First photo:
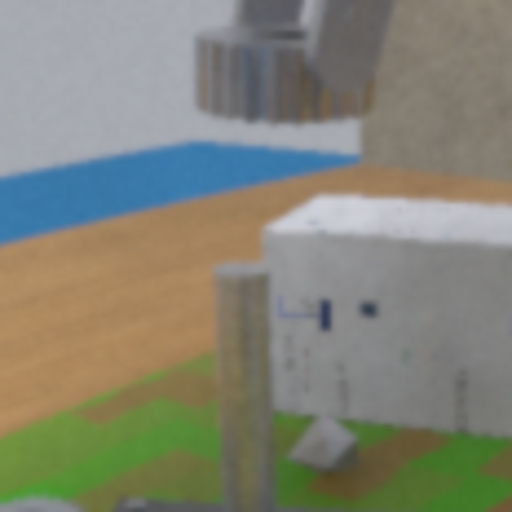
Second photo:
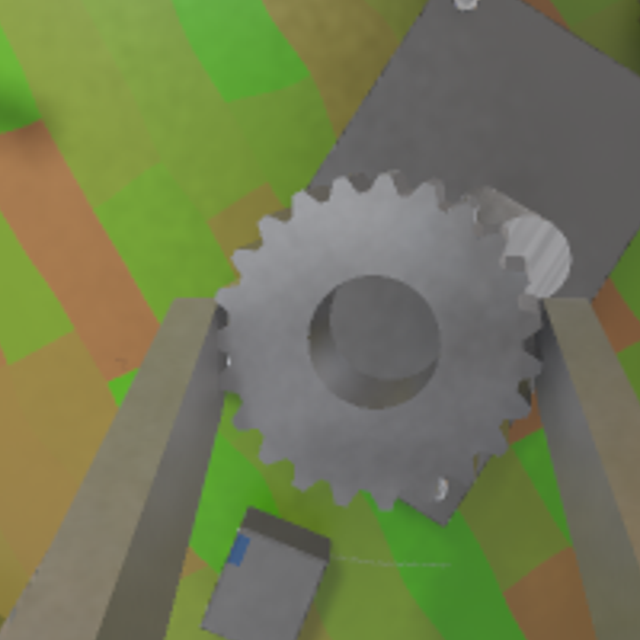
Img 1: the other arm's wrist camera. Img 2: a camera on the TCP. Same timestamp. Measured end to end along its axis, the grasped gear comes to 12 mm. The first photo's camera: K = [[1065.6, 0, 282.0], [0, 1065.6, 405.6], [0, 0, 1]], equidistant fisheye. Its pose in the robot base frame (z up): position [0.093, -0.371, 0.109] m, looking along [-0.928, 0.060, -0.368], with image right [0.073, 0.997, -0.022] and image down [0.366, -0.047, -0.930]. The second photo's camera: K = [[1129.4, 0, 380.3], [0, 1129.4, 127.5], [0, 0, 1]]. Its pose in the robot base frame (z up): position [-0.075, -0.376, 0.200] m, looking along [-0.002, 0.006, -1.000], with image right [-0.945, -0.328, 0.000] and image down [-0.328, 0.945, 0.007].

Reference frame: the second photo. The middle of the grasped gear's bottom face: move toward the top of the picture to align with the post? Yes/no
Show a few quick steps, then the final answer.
Leading end at x=389, y=319, post at x=527, y=259
Gap along the axis ≈ 31.3 mm
Pushed straight on, it lands at x=387, y=275
Its miss has a component of 16.2 px toward the bottom of the picture
Scale that way ≈ 8.09 px/mm
Offset = 16.2 / 8.09 = 2.0 mm
Answer: yes
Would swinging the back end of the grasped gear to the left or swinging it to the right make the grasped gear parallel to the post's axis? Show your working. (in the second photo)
Leading end at x=389, y=319
10 mm back along its center line: x=376, y=338
If it were straight, that would be at x=389, y=340
The difference has a component of 13.5 px to the left
At about 11.49 px/mm, that's 13.5 / 11.49 = 1.2 mm
Its back end leans asin(1.2 / 10) = 7° that way, so its leading end points to the right
Answer: right
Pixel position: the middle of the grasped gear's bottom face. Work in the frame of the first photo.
x=285, y=105
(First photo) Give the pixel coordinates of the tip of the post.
x=241, y=268
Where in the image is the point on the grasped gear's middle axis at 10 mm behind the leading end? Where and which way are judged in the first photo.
x=286, y=45
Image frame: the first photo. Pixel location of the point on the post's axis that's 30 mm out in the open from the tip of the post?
x=235, y=106
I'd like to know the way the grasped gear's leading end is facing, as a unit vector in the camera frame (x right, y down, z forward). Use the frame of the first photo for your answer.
[-0.01, 0.88, 0.47]
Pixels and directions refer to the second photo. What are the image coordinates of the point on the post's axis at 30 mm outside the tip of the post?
x=567, y=296
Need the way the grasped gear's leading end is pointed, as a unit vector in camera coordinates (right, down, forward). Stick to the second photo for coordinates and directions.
[0.12, 0.01, 0.99]
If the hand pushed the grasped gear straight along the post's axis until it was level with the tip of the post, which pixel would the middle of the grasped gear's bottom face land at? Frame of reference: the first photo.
x=289, y=289
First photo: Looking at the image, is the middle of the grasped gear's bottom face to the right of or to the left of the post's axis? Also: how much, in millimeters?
8.3 mm right
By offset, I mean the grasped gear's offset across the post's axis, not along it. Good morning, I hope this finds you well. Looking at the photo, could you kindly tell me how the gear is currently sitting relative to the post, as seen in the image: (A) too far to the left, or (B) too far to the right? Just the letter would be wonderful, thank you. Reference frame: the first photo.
B
